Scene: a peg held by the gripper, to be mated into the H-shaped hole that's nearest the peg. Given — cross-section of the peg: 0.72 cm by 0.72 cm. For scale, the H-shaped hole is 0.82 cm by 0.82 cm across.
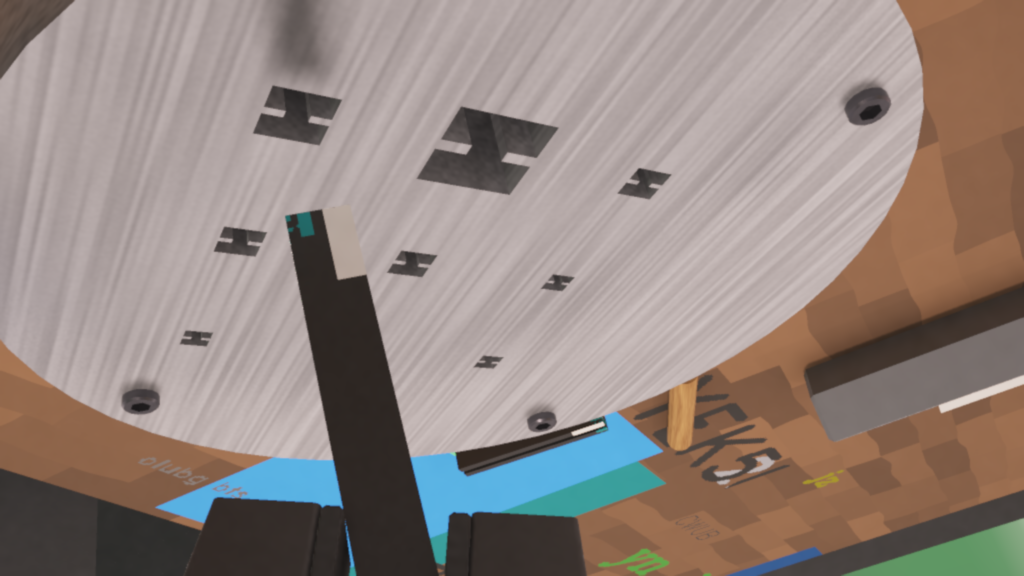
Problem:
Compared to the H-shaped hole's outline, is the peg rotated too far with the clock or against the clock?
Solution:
against
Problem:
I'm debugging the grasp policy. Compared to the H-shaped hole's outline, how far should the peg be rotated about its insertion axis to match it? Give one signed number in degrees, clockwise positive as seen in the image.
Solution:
23°
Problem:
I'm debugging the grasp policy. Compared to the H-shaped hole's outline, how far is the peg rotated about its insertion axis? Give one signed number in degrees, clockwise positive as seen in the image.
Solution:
-23°
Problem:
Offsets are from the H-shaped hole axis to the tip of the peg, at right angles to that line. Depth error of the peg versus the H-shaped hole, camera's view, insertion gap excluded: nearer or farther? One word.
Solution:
farther
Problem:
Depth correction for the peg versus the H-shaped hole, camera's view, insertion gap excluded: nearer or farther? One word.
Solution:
nearer
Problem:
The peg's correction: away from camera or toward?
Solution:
Toward the camera.
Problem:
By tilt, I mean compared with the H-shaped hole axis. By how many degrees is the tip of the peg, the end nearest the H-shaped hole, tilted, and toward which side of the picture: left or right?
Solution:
5° to the left
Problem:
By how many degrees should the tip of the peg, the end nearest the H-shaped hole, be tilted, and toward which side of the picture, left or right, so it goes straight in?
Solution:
5° to the right
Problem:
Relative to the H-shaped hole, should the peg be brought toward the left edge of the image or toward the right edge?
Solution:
It should be brought toward the left edge.
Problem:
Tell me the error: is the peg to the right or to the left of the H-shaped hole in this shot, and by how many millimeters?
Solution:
To the right, 1.2 millimeters
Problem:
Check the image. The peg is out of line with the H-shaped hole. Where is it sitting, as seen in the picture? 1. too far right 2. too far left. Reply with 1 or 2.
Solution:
1
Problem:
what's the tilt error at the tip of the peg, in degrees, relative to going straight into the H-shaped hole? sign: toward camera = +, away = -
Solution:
+2°
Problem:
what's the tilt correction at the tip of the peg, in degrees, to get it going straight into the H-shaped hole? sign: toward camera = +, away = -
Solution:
-2°
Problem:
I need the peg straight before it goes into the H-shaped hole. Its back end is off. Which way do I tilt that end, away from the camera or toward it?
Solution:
Toward the camera.
